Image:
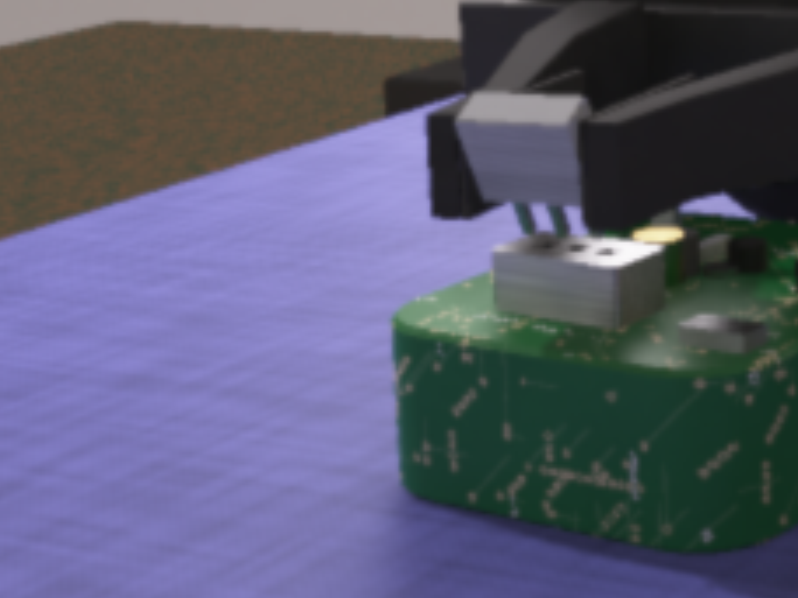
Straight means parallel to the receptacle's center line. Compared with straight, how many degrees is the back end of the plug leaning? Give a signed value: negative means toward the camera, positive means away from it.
-24.3°
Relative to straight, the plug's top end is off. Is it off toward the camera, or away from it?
toward
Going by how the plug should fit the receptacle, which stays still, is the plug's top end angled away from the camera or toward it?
The top end is angled 24.3 degrees toward the camera.
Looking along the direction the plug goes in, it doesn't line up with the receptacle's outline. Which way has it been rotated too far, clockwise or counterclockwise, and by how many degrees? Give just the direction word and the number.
counterclockwise 9.1
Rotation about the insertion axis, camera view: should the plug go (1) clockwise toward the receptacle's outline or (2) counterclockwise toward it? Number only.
1
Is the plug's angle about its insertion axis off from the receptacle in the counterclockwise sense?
Yes.
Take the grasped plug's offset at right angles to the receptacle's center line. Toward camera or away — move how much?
3.7 mm away from the camera.
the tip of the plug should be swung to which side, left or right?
left
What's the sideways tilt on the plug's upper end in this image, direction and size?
Left, 13.2°
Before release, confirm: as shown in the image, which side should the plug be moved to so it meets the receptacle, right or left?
Right
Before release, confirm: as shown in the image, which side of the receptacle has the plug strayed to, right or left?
Left
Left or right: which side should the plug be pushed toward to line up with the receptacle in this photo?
right
